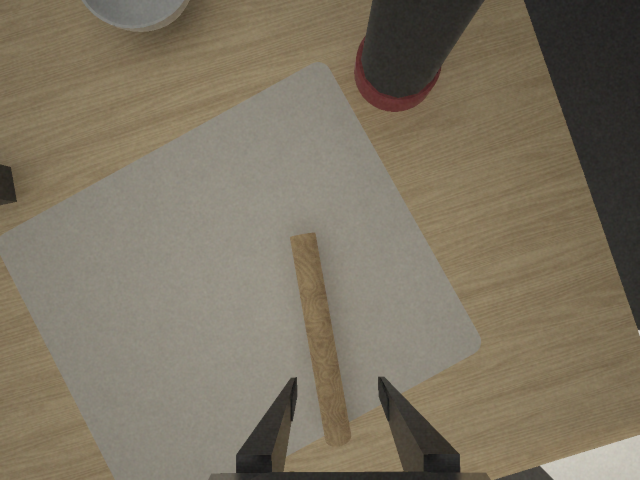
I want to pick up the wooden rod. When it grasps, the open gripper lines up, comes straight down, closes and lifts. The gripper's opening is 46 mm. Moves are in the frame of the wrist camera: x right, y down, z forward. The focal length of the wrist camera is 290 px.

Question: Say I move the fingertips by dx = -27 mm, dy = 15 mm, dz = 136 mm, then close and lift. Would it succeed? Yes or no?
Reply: No
